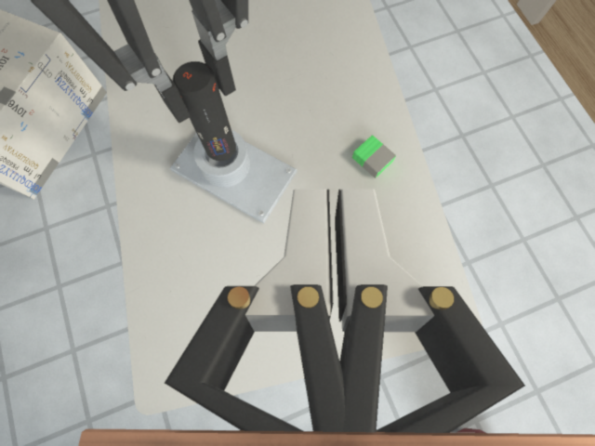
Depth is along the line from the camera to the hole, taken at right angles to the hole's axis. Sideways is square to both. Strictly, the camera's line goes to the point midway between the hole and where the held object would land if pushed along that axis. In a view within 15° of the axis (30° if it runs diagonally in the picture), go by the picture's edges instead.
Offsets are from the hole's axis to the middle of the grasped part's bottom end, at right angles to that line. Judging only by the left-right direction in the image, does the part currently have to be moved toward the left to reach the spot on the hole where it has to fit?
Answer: Yes

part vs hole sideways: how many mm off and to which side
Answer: 1.7 mm, right

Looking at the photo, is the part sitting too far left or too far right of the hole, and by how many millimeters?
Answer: Too far right, 1.7 mm
